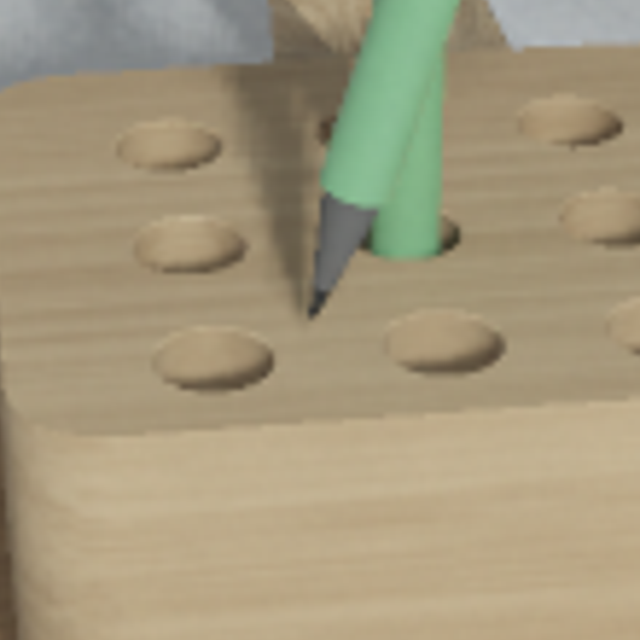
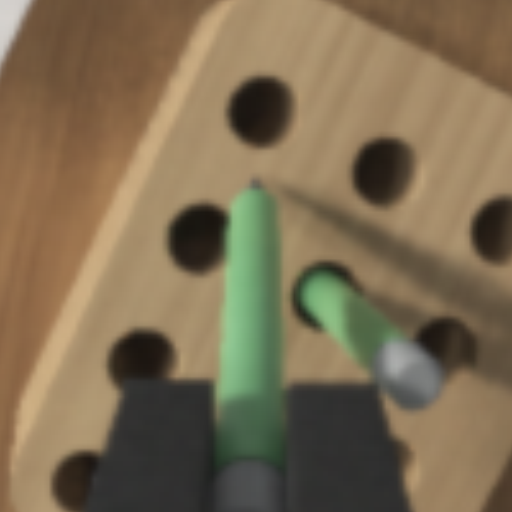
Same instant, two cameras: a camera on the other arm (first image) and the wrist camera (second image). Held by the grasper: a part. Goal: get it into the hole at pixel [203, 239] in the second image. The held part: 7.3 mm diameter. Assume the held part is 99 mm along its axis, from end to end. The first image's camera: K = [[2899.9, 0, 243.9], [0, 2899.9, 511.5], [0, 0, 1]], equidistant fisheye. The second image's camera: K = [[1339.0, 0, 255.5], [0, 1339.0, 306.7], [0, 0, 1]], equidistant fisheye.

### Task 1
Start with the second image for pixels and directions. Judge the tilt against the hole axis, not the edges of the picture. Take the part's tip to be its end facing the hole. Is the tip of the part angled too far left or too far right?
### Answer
Too far right
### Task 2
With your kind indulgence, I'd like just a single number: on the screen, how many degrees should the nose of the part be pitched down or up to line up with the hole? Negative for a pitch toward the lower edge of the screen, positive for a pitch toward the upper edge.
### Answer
-14°
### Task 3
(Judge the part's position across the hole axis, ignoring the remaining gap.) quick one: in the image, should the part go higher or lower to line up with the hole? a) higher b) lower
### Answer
b
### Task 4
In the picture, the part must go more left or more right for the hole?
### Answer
More left
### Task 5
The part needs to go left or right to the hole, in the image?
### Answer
Left
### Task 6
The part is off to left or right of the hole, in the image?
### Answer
Right
